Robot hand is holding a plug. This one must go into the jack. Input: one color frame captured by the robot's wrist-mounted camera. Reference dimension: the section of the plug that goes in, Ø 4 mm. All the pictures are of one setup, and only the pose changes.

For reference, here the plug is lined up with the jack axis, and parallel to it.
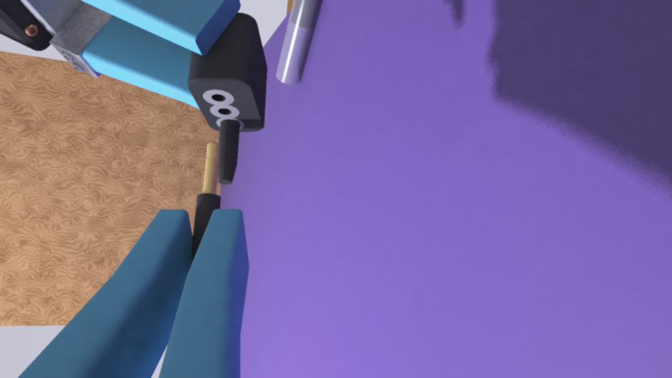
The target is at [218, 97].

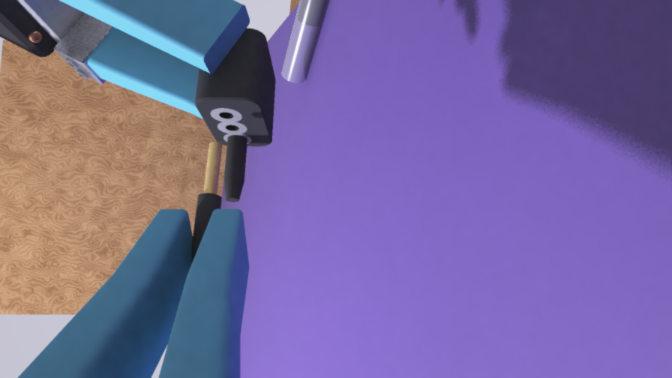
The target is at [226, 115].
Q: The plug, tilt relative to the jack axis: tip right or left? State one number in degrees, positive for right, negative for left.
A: 1
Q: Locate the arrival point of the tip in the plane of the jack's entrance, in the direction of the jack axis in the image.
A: [218, 115]

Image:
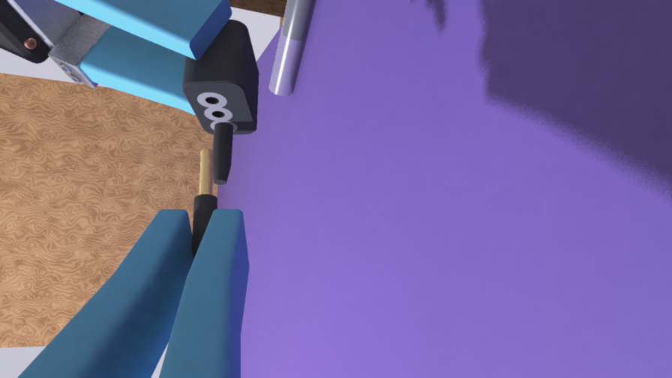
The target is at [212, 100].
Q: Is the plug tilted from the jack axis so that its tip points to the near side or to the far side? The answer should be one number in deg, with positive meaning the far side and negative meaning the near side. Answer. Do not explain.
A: 7
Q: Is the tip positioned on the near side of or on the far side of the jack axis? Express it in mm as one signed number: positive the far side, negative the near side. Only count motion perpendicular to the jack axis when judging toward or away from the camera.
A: -1
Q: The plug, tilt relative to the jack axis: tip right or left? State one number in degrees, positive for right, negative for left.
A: -3
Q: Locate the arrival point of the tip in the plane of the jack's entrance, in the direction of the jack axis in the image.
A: [211, 98]

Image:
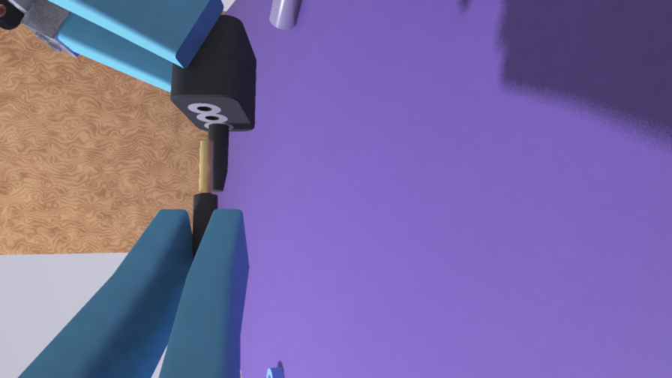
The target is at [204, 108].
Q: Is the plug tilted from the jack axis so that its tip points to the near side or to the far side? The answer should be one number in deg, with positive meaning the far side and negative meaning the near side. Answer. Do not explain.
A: 6
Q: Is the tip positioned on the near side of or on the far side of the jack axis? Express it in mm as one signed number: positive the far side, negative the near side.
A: 1
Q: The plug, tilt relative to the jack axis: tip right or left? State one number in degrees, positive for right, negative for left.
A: -1
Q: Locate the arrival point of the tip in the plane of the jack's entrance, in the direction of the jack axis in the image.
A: [208, 110]

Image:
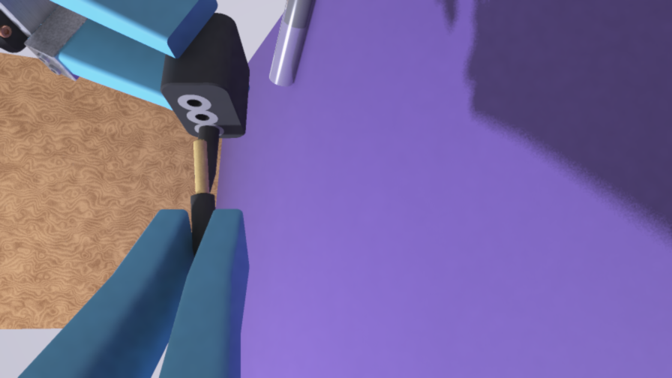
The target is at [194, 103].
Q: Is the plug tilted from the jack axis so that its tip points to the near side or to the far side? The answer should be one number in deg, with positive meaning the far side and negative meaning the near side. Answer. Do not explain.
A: -3
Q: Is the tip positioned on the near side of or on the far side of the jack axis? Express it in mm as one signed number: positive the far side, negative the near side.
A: 3
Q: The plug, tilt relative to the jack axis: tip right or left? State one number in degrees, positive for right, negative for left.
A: -8
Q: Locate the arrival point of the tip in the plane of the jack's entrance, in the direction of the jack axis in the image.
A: [203, 109]

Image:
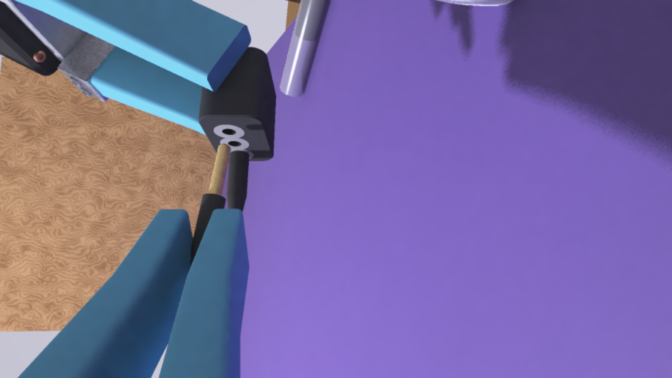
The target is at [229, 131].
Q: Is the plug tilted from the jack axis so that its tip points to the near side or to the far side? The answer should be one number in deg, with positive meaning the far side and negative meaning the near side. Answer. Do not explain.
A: 1
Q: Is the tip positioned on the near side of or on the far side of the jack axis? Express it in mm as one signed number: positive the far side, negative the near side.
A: -3
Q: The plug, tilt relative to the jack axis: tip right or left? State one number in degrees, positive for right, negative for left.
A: 6
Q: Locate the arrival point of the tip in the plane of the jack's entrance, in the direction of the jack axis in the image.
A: [226, 127]

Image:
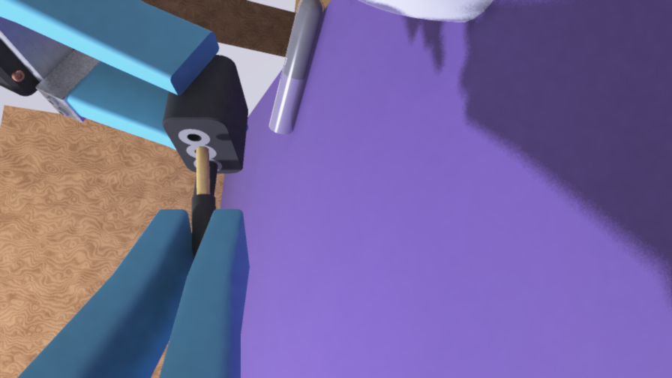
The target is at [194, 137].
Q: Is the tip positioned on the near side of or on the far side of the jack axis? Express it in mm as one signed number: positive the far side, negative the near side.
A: -1
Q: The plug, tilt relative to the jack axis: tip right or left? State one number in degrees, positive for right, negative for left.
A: -8
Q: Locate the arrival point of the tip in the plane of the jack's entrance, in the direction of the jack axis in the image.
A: [204, 137]
